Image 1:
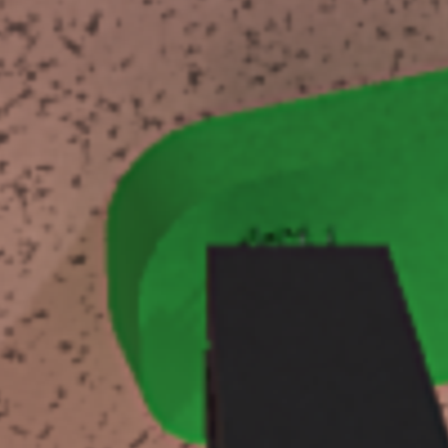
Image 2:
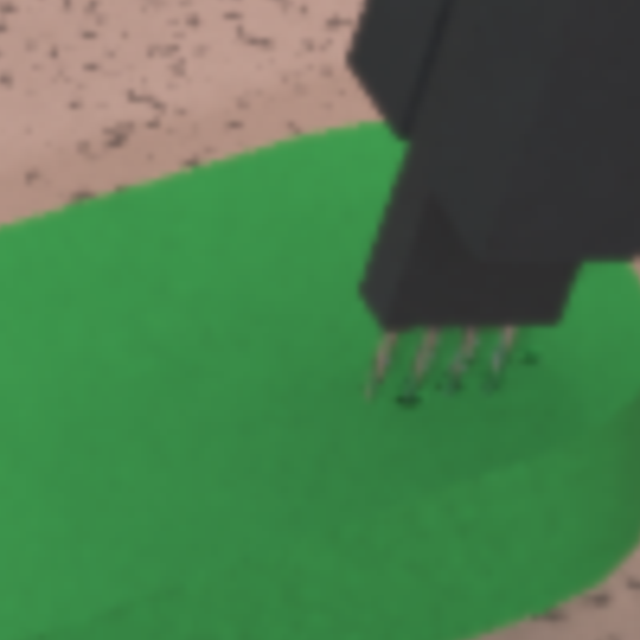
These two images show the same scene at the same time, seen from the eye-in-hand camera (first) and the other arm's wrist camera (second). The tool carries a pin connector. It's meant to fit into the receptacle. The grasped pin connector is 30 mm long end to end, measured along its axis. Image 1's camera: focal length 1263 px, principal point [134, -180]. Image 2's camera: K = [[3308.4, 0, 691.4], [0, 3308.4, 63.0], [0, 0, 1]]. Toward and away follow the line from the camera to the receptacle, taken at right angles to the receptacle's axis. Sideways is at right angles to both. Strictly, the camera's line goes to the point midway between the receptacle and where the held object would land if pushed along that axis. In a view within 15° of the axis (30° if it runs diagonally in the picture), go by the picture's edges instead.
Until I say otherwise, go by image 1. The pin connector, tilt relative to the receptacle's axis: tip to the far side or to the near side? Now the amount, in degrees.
12° to the far side
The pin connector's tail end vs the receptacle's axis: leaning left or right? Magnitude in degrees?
14° left
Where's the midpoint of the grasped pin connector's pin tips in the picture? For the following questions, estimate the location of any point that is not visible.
[292, 230]
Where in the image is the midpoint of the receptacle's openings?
[256, 242]
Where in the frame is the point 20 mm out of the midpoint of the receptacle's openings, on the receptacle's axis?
[346, 379]
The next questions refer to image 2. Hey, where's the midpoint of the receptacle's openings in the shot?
[469, 376]
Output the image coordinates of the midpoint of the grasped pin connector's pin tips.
[429, 392]
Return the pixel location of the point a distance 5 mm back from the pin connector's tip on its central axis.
[454, 321]
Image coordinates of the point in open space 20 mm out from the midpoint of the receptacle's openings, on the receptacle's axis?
[461, 89]
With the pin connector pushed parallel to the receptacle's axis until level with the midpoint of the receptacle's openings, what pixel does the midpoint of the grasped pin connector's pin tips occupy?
[430, 412]
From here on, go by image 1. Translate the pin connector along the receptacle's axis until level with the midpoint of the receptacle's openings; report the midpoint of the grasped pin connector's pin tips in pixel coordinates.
[286, 222]
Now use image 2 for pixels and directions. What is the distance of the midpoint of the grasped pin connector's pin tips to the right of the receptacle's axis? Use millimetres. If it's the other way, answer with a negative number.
-2.3
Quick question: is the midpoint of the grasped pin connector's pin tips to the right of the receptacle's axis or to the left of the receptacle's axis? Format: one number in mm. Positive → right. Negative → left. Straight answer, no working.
-2.3
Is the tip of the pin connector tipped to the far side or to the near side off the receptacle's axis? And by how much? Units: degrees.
4° to the near side
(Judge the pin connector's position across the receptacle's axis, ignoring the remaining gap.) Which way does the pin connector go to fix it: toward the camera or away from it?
Away from the camera, 2.9 mm.
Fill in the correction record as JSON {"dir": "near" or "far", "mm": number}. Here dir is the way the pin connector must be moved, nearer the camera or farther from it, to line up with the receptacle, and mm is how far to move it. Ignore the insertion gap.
{"dir": "far", "mm": 2.9}
